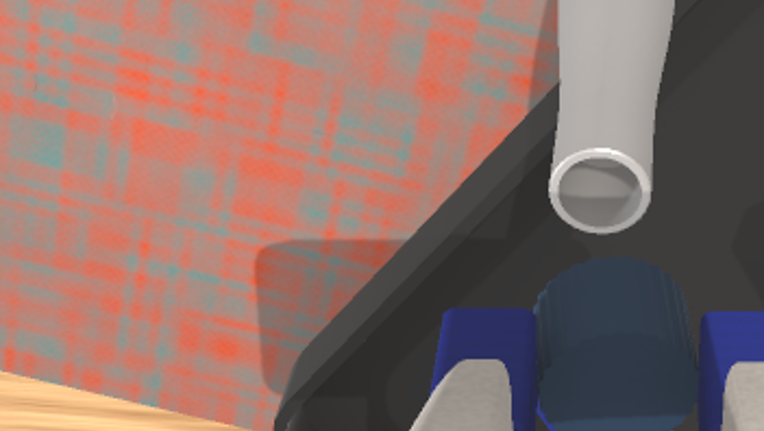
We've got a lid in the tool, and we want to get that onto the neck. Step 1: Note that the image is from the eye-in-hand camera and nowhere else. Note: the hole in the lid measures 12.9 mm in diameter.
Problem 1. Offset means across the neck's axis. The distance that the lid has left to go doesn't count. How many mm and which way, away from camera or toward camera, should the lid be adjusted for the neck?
9.6 mm toward the camera.
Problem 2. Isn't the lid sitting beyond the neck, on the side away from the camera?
Yes
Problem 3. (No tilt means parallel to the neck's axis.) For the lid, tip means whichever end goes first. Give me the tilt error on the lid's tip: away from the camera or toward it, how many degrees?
Toward the camera, 3°
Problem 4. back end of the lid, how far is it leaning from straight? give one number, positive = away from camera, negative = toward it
+3°
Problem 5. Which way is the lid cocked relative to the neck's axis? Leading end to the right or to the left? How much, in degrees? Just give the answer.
7° left
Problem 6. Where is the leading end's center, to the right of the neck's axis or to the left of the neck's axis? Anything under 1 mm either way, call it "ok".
Right
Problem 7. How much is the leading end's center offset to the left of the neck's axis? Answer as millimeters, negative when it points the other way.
-2.1
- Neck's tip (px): (599, 193)
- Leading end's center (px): (609, 315)
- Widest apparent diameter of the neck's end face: 102 px
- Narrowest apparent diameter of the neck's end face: 85 px
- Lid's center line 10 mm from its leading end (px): (618, 381)
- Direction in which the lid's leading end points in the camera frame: [-0.09, -0.64, 0.76]
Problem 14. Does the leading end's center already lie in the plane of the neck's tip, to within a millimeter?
No
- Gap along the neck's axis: 8.9 mm
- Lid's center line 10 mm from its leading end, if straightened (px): (605, 376)
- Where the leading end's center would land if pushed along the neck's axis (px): (613, 266)
